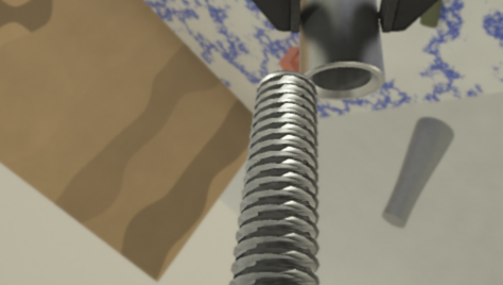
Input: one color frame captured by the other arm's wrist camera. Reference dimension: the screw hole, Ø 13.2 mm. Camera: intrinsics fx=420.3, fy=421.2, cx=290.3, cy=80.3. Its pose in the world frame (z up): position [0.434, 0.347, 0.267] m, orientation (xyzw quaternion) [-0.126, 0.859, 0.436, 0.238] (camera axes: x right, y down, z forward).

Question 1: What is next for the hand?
Swing the grasped bolt's back end 21° away from the camera, pivoting on its tip. Shift the grasped bolt 1.14 cm right and 1.00 cm away from the camera. Then slide it straight in.
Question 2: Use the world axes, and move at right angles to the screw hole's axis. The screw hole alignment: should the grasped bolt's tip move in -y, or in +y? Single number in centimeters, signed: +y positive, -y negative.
0.90
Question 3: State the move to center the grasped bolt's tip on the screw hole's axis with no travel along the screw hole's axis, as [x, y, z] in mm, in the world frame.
[-9.6, 9.0, -7.6]
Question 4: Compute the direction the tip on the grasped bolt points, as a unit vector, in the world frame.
[0.47, 0.19, -0.86]
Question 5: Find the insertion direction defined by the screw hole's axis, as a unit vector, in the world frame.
[0.51, -0.17, -0.84]
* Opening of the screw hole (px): [342, 83]
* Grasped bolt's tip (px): [286, 91]
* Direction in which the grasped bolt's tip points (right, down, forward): [0.04, -0.68, 0.73]
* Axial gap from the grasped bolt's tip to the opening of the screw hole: 0.61 cm
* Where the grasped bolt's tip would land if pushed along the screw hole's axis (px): [287, 63]
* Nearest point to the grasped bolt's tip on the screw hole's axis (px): [343, 109]
